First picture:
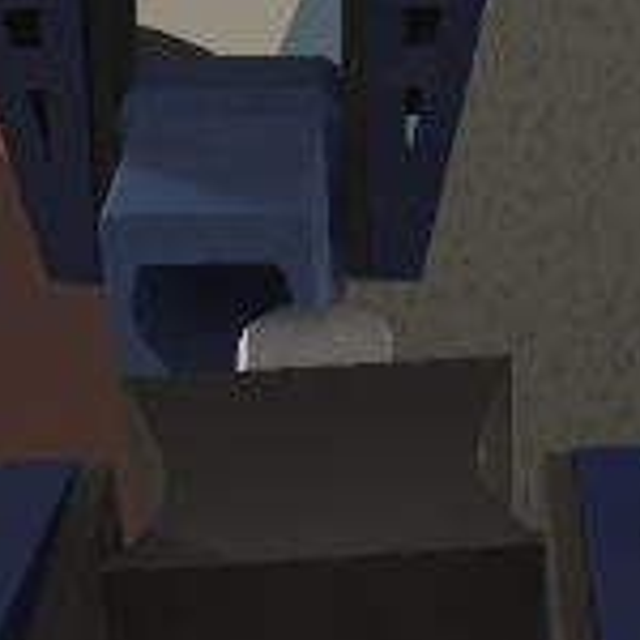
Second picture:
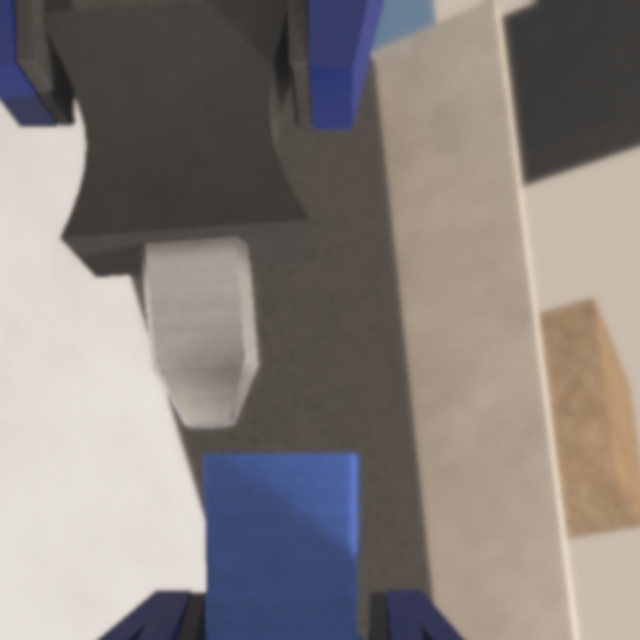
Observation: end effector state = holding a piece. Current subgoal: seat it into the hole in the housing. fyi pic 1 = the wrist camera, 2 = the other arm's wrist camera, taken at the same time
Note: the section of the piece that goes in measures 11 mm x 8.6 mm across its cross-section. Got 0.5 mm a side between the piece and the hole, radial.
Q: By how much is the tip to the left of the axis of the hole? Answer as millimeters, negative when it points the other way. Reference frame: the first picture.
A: -7

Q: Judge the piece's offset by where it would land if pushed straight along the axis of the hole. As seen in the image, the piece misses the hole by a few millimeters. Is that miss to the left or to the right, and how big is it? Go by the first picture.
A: To the right, 7 mm

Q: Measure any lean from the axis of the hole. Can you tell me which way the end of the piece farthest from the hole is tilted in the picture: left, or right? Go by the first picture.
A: Right

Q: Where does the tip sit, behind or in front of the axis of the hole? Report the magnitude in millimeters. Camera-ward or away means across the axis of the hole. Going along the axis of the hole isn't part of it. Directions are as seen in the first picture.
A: in front, 2 mm

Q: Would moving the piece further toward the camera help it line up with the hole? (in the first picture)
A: No
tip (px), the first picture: (315,321)
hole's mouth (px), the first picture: (212,310)
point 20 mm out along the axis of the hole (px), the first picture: (182,453)
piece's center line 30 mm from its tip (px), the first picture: (329,564)
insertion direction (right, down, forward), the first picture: [-0.02, -0.59, 0.81]
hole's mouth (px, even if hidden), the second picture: (285,460)
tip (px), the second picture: (210,424)
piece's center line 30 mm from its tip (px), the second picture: (184,126)
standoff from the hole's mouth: 4 mm
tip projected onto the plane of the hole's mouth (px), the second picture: (211,460)
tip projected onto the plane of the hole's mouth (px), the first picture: (317,298)

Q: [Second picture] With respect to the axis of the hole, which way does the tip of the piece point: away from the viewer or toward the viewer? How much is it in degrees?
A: toward, 0.7°

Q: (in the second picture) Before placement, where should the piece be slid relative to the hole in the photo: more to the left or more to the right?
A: It should be slid more to the right.

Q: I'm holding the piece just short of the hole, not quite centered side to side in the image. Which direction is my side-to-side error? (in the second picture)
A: Leftward.

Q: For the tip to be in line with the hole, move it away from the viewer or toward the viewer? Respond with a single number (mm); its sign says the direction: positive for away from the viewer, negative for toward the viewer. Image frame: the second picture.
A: 0
